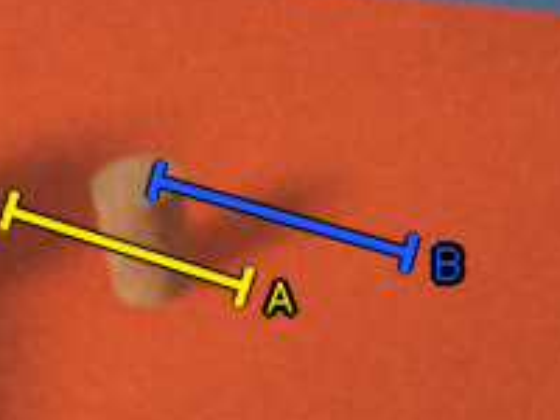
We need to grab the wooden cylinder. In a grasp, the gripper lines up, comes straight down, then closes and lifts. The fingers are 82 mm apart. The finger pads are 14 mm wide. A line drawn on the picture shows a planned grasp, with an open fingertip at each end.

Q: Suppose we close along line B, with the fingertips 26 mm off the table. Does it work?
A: No
